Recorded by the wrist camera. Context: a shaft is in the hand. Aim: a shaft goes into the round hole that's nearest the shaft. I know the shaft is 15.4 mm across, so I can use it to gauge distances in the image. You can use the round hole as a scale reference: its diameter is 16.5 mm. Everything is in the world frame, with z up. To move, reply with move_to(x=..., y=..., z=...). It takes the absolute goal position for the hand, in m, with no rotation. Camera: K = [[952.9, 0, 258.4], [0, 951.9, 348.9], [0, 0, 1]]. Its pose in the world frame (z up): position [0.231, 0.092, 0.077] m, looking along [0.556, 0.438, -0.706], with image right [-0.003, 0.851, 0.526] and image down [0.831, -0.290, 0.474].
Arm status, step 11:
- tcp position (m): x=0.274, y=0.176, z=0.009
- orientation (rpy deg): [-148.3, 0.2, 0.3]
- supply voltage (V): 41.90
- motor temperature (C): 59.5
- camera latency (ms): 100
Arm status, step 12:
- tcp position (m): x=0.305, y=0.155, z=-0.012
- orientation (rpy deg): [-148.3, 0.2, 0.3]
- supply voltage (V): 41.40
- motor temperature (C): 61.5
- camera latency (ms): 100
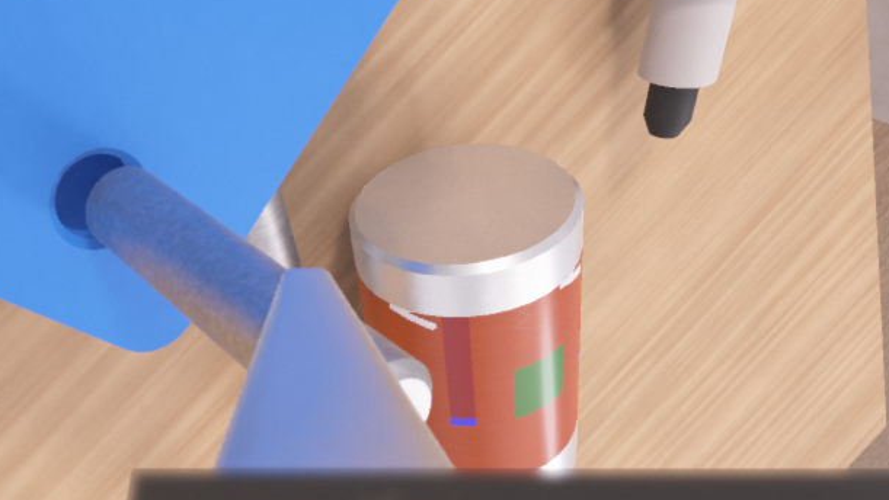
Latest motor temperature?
61.5 C
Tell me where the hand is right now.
x=0.305, y=0.155, z=-0.012
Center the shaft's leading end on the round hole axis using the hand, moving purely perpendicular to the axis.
move_to(x=0.305, y=0.152, z=-0.012)
